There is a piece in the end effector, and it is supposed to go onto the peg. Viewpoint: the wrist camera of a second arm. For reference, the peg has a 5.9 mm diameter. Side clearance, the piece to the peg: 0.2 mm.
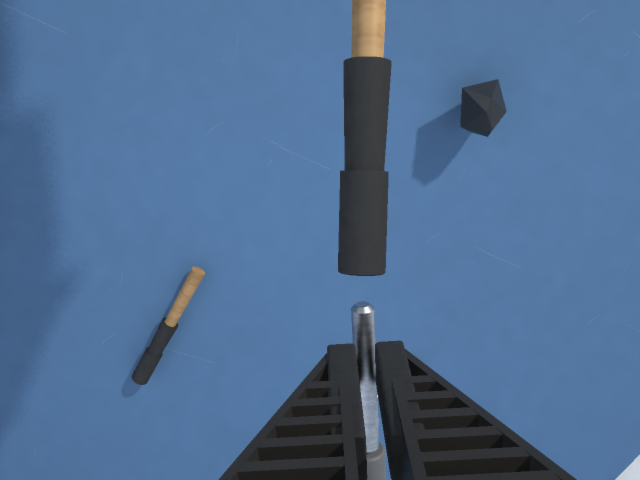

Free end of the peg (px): [362, 304]
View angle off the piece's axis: 82°
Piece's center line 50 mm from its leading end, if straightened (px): [352, 47]
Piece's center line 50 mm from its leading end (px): [367, 54]
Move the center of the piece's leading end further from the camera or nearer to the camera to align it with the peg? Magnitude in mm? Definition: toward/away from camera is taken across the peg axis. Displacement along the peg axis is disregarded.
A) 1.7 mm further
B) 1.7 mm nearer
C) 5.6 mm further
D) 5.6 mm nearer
C
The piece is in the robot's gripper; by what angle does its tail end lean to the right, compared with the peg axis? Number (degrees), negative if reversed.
+4
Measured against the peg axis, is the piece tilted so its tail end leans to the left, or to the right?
Right
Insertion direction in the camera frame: [0.06, 0.94, 0.32]
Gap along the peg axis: 10.8 mm
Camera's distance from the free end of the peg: 14.0 cm
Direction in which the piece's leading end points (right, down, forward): [-0.02, 1.00, 0.09]
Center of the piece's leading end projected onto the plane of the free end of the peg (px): [363, 314]
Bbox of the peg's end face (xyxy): [355, 301, 369, 307]
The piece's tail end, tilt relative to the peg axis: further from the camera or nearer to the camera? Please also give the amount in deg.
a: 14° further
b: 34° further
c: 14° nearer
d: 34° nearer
a
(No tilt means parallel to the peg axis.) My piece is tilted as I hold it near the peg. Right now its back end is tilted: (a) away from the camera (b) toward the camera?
a
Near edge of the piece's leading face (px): [362, 276]
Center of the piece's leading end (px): [361, 272]
